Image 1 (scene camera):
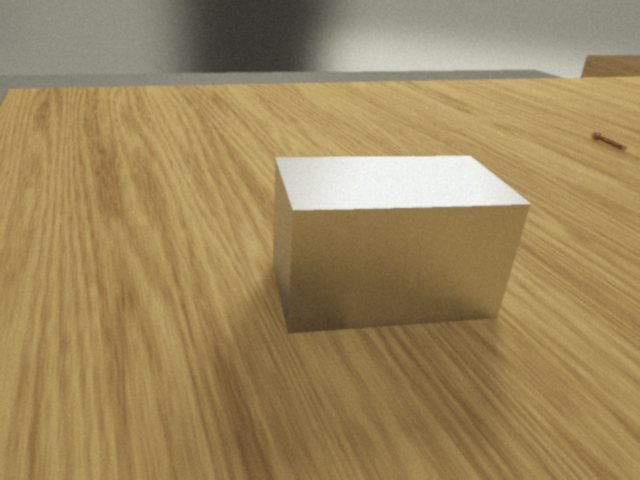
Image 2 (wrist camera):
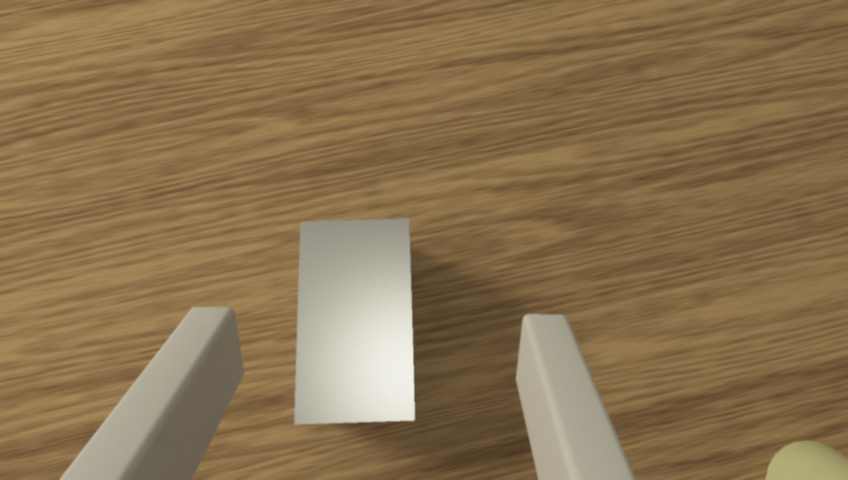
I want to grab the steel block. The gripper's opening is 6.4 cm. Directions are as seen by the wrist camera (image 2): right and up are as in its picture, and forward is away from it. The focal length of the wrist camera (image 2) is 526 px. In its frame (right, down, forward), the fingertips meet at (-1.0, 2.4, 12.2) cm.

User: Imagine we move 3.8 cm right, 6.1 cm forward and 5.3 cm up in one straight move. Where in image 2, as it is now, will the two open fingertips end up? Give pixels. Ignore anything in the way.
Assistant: (411, 153) and (595, 157)

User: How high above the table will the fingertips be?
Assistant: 7.9 cm

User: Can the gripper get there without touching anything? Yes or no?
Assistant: Yes

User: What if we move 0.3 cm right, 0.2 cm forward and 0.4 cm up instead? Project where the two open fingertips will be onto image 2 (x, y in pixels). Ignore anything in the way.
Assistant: (256, 320) and (528, 326)

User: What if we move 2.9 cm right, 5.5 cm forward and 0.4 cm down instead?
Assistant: (384, 321) and (575, 325)

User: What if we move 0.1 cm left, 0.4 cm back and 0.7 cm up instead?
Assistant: (230, 313) and (515, 320)

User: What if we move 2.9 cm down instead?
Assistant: (241, 466) and (518, 472)
